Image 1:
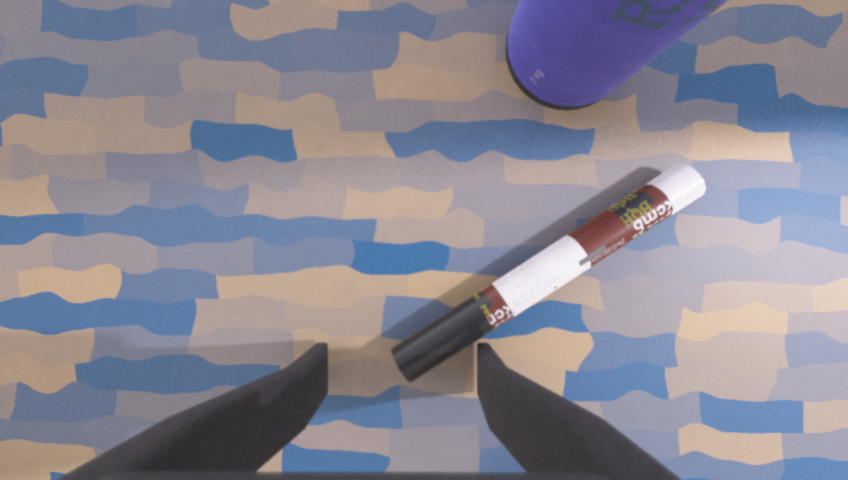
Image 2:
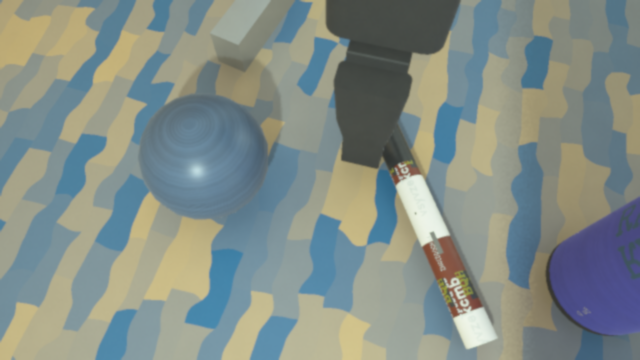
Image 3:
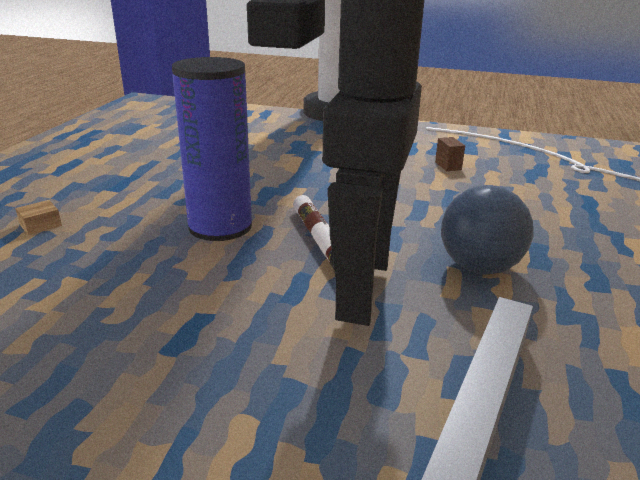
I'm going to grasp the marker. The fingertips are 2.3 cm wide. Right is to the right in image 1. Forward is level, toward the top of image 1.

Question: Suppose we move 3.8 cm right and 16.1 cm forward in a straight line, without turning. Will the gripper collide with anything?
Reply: Yes.
